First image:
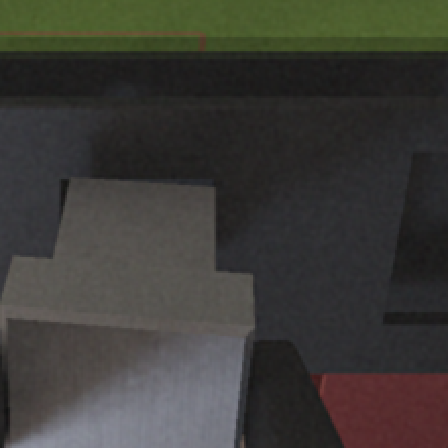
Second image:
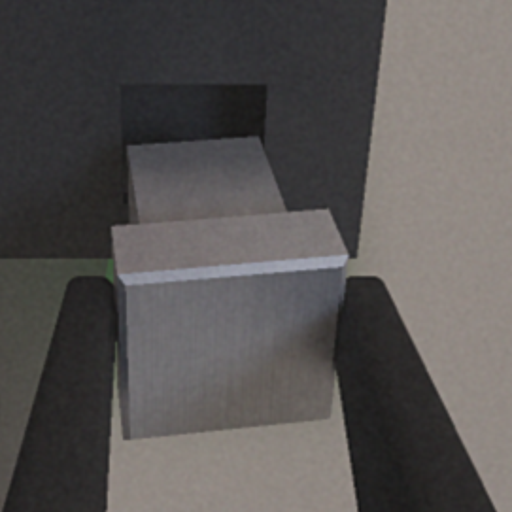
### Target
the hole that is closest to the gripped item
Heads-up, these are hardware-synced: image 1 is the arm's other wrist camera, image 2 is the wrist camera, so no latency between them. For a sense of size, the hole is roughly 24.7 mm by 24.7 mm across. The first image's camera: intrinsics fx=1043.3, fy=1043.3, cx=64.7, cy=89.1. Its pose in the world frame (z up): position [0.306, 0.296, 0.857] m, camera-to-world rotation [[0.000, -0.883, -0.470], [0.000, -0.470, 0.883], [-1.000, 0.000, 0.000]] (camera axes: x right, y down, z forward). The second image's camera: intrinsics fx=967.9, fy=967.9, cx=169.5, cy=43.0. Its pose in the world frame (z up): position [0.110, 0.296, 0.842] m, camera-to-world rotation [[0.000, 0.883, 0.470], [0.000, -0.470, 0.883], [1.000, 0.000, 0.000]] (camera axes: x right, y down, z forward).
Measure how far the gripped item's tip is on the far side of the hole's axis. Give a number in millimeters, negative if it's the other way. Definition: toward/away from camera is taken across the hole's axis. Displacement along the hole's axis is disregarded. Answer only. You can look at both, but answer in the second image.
+5.3
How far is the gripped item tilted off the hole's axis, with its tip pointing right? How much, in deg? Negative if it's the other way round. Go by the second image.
-7.3
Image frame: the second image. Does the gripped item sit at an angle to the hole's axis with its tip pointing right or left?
left
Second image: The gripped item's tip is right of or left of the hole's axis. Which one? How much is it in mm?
left, 0.3 mm
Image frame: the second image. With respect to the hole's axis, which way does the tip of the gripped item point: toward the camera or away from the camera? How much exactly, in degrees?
0.0 degrees
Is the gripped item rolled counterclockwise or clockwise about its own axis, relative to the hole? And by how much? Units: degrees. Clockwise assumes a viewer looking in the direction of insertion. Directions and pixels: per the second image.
0.0 degrees
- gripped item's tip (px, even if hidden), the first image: [140, 239]
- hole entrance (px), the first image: [135, 242]
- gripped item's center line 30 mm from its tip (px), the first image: [125, 375]
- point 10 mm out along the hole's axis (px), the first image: [139, 280]
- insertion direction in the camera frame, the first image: [0.00, -0.47, 0.88]
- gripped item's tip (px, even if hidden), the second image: [192, 193]
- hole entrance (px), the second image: [192, 146]
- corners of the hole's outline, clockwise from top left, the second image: [119, 84], [267, 84], [261, 203], [122, 203]
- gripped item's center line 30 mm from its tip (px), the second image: [223, 320]
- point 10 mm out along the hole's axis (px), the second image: [193, 180]
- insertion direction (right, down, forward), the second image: [0.00, -0.47, 0.88]
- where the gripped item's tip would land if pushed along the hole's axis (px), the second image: [191, 171]
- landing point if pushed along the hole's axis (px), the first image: [137, 215]
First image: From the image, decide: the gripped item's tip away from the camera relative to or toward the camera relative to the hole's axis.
toward
